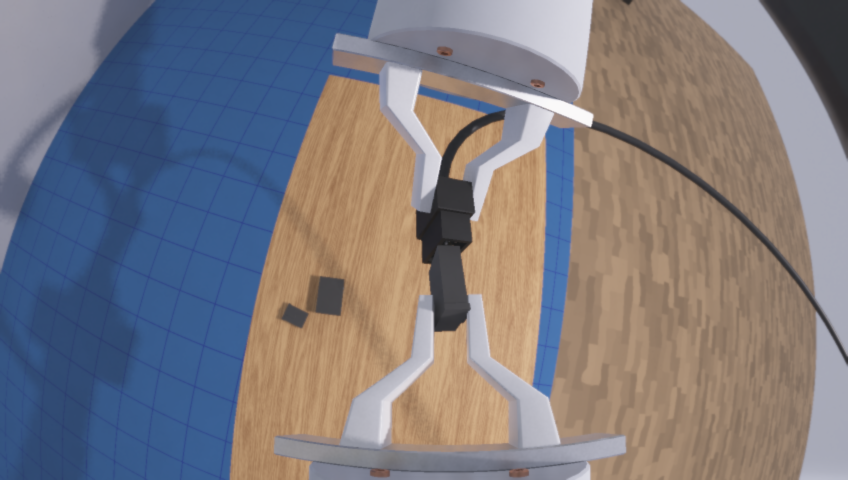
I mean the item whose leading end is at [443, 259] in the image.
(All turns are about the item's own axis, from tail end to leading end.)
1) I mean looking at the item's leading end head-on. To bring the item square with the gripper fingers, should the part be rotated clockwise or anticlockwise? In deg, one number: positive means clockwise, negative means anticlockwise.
13
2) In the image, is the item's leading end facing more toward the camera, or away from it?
away
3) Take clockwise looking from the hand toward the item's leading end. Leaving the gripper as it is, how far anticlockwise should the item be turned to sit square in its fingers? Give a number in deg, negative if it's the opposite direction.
13
